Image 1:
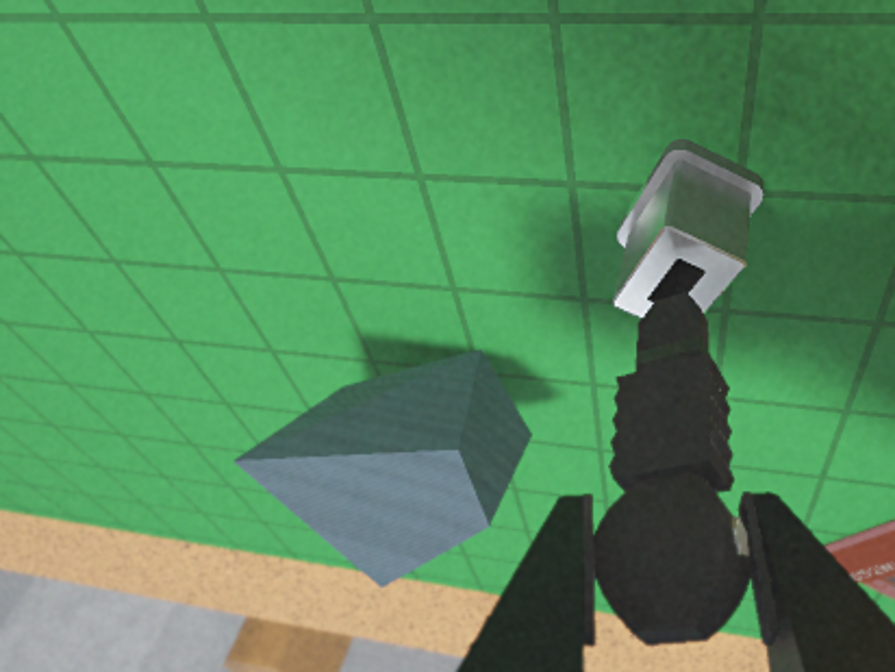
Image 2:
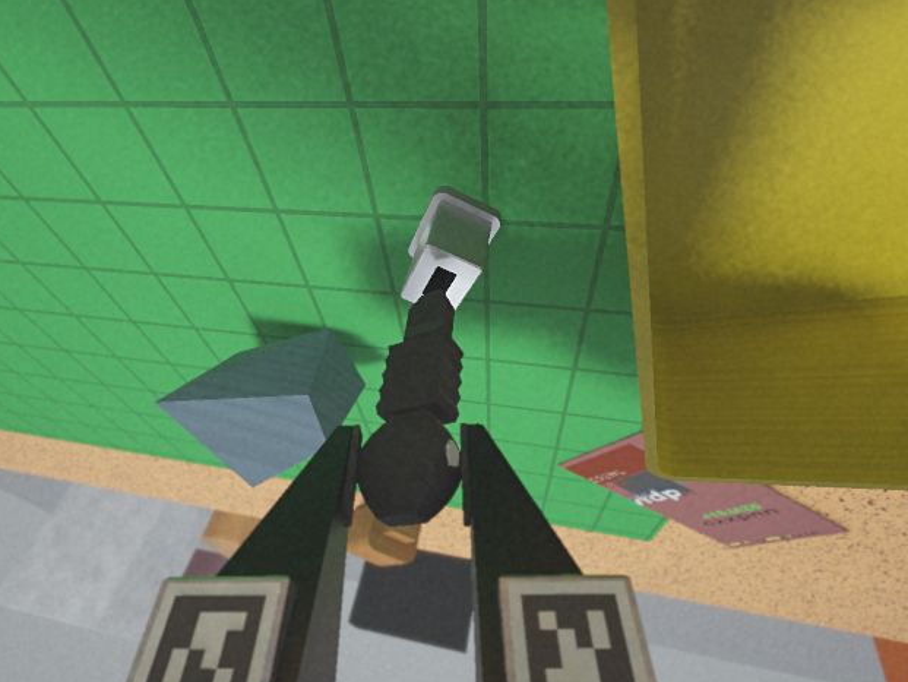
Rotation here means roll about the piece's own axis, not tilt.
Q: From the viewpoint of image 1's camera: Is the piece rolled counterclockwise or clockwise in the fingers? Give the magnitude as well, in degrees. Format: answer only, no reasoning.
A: counterclockwise, 27.3°
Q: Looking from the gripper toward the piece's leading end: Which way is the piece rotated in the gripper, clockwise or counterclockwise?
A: counterclockwise
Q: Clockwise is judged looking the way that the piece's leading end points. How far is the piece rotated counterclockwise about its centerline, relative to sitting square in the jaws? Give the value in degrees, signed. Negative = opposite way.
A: 27.3
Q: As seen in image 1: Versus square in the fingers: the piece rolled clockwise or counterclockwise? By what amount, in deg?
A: counterclockwise, 27.3°
